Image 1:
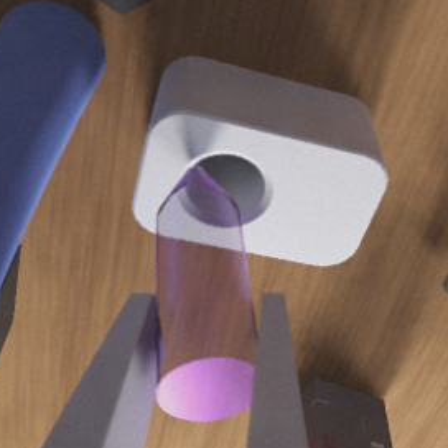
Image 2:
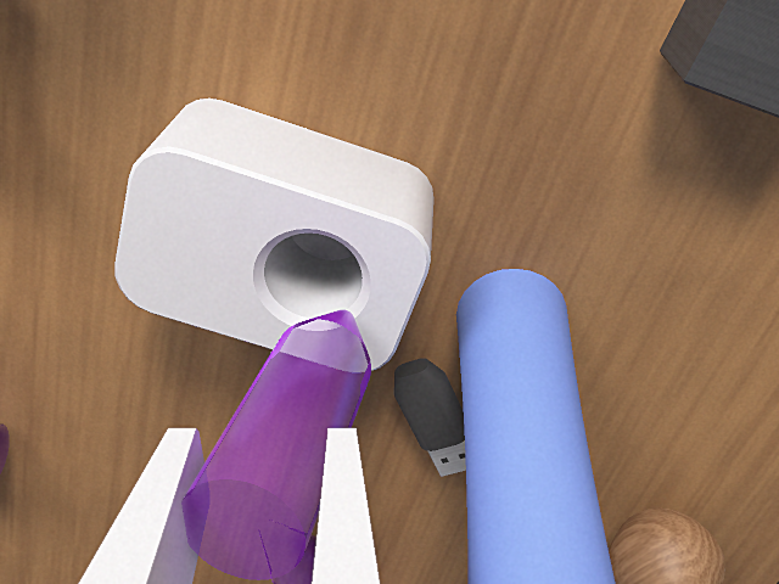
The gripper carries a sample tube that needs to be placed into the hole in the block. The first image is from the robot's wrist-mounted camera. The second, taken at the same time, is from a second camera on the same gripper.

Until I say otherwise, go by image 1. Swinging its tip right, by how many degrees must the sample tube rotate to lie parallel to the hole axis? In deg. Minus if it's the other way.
+7
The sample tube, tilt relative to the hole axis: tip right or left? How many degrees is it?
Left, 7°
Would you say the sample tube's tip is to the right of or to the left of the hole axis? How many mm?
Left, 8.1 mm
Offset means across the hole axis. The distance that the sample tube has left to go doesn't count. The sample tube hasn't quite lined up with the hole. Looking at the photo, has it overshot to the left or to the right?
It has overshot to the left.
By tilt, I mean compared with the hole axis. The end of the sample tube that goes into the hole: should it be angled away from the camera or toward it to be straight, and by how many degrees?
Away from the camera, 3°
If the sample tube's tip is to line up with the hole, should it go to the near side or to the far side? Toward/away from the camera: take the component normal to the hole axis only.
Far side
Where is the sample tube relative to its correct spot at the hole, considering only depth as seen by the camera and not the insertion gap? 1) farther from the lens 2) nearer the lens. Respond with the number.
2
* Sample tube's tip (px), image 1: (195, 173)
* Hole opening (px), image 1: (225, 191)
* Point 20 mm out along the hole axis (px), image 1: (221, 241)
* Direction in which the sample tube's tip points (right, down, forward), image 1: [-0.18, -0.63, 0.75]
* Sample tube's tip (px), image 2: (343, 319)
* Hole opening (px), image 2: (311, 281)
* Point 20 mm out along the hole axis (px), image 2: (295, 335)
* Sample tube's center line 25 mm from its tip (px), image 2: (312, 384)
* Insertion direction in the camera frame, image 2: [0.07, -0.53, 0.85]
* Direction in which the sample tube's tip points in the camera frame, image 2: [0.18, -0.46, 0.87]
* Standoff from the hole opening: 2.3 mm
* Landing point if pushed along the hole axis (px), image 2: (345, 313)
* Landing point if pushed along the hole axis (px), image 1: (195, 168)
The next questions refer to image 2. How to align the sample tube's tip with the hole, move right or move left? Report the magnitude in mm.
Left, 8.6 mm
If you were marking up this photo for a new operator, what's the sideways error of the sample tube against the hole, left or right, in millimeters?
Right, 8.6 mm
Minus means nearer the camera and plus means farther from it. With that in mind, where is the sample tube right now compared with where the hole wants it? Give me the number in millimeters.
+5.7 mm
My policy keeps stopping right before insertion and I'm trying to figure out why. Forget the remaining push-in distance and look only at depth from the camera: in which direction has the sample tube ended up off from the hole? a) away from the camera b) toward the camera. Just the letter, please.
a
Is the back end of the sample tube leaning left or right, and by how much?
Left, 7°
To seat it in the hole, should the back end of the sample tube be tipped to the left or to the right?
right
